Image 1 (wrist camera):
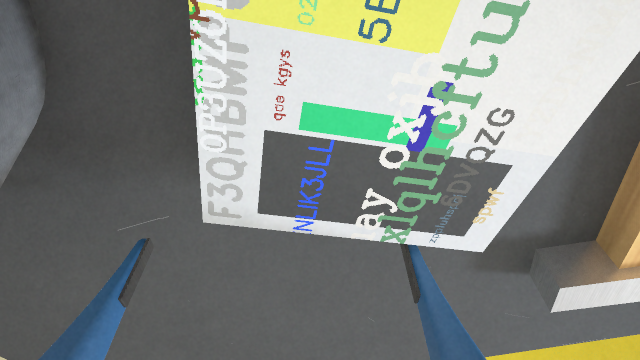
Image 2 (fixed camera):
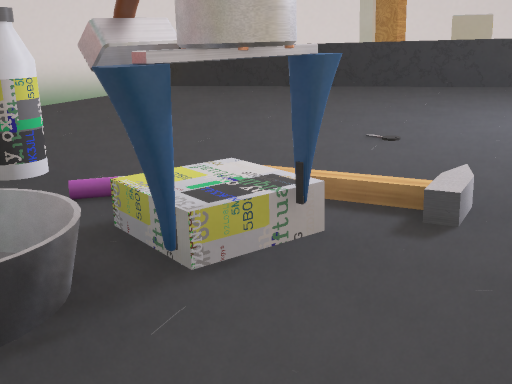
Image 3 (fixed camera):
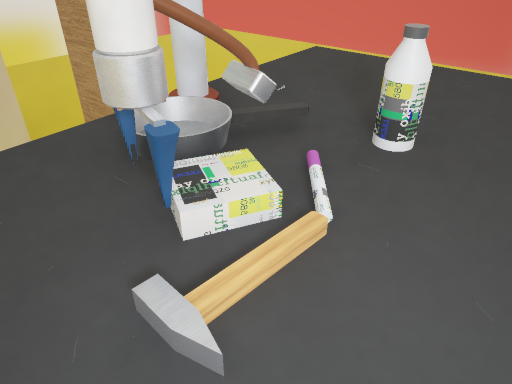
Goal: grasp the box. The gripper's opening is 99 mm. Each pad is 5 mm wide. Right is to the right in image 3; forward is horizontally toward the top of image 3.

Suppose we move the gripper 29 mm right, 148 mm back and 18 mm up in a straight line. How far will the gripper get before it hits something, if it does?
All the way
